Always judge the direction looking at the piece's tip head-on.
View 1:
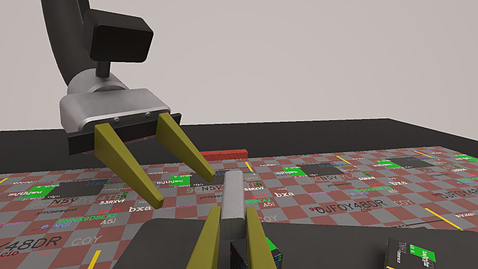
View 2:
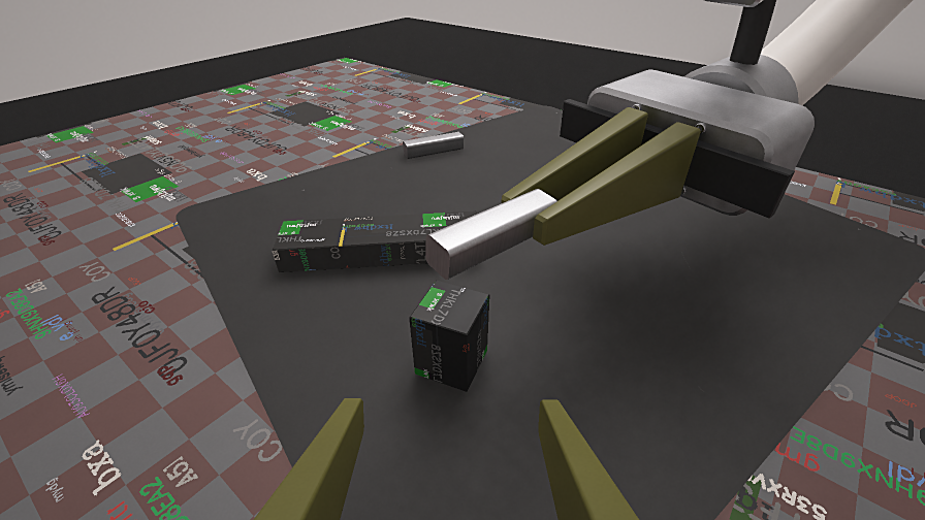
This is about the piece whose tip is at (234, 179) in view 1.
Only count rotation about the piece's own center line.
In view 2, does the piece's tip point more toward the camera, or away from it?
toward

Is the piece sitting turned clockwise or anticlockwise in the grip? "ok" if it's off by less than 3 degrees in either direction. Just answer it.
clockwise
